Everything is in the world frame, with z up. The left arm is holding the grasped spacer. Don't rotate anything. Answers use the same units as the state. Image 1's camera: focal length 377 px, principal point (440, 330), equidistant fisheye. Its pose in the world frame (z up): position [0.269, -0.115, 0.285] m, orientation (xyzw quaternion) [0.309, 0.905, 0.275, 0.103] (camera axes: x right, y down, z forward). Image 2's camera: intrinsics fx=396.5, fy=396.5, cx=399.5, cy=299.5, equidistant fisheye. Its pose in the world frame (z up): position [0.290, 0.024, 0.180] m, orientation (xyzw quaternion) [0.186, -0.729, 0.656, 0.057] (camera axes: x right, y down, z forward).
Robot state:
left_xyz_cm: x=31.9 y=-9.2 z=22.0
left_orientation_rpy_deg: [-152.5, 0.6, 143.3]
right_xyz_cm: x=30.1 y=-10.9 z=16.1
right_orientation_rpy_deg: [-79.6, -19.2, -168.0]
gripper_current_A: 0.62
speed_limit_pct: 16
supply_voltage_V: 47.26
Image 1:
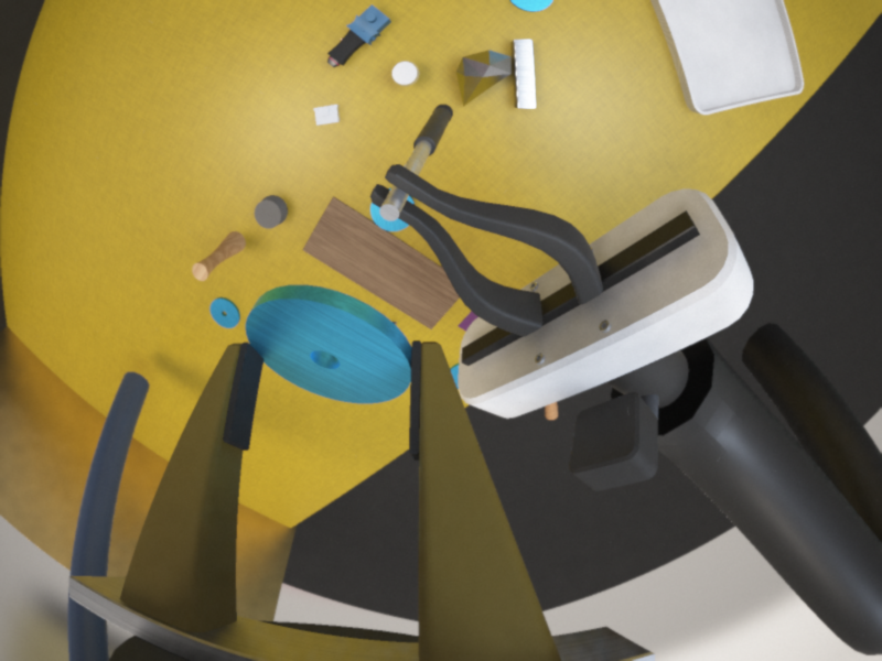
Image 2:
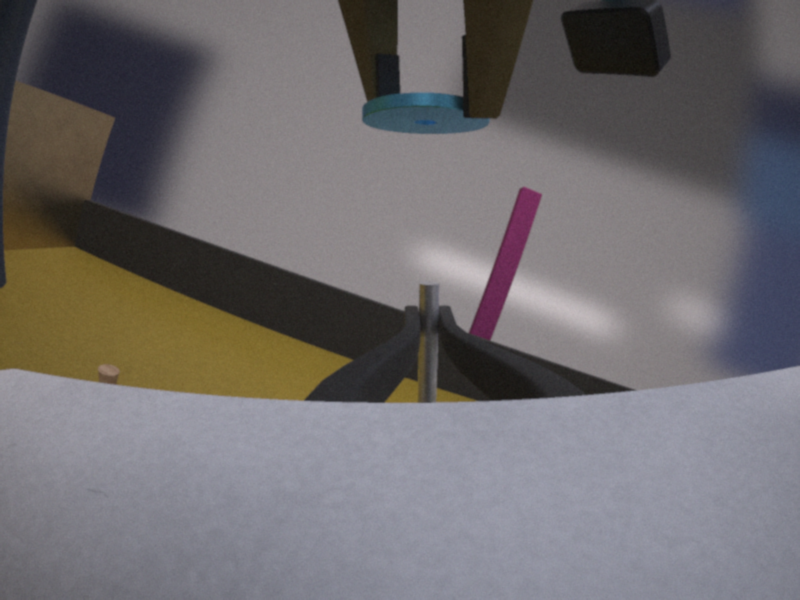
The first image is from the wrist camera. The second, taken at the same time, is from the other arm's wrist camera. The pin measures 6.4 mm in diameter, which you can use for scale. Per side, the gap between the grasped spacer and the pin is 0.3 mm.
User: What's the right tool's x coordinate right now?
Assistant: 30.1
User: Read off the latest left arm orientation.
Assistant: [-152.5, 0.6, 143.3]
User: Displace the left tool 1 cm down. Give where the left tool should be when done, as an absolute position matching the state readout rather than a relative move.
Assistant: x=31.9 y=-9.2 z=21.0
